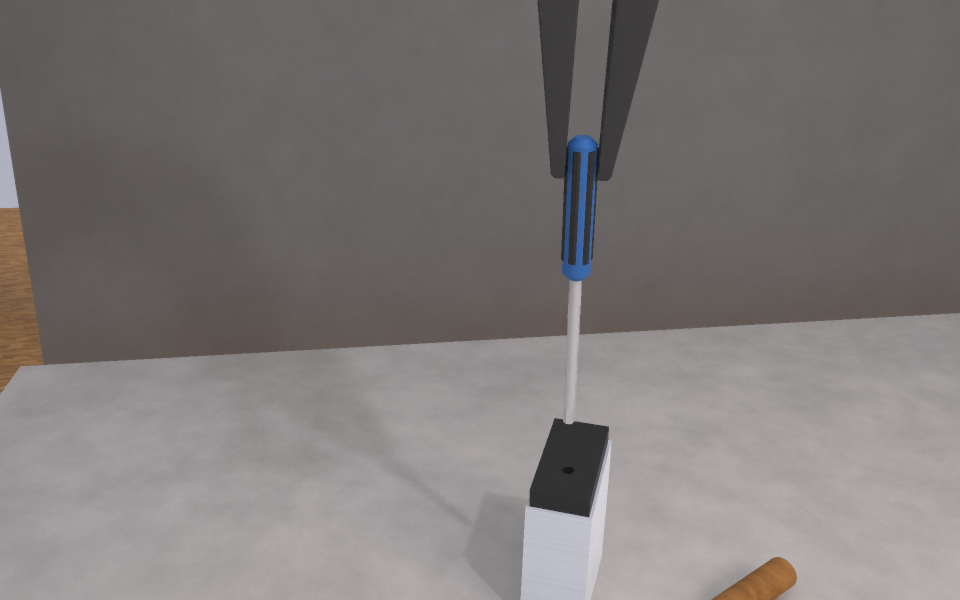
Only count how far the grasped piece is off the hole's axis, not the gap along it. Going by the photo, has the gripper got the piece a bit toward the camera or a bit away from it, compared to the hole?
A bit toward the camera, 3.6 mm.
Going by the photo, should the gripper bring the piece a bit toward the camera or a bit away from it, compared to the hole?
A bit away from the camera, 3.6 mm.
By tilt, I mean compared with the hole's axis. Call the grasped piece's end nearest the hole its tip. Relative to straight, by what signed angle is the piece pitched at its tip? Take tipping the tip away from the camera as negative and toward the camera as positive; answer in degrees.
+3°
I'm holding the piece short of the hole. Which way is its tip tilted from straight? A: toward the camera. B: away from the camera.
A
